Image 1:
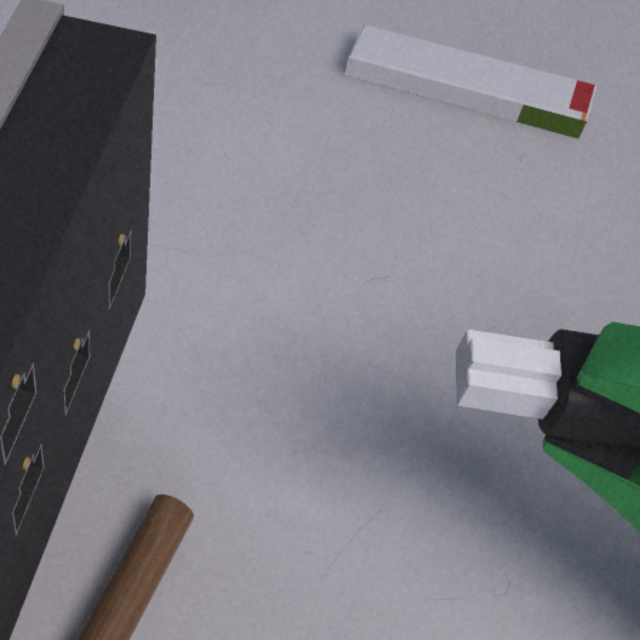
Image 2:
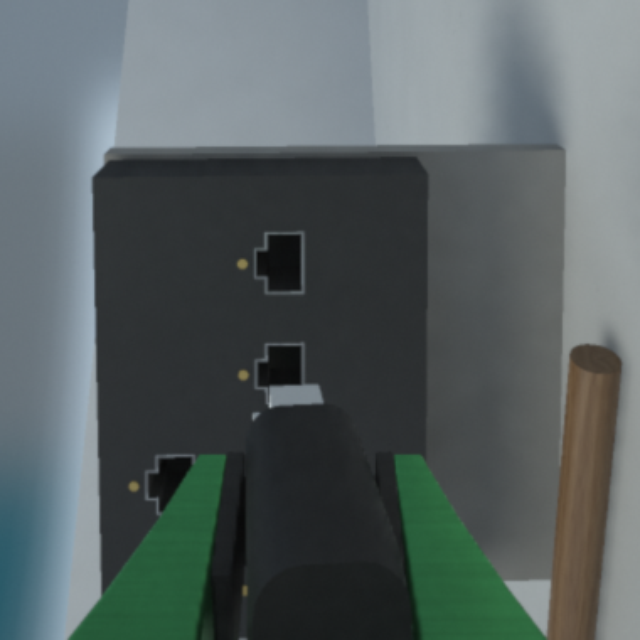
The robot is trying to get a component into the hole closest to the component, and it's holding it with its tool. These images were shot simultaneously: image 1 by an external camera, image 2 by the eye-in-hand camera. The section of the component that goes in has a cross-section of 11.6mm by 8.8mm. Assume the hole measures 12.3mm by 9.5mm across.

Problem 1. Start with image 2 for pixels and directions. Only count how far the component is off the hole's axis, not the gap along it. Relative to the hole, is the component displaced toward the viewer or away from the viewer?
Away from the viewer

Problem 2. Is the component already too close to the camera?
No

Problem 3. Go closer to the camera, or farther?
Closer.

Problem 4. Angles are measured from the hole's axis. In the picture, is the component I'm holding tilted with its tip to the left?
Yes

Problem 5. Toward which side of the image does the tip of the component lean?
Left

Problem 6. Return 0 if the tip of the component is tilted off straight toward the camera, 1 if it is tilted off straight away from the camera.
1

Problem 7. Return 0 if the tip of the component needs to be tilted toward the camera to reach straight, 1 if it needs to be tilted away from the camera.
0

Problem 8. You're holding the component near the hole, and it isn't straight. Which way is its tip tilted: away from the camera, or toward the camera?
away

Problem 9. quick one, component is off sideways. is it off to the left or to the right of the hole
to the right
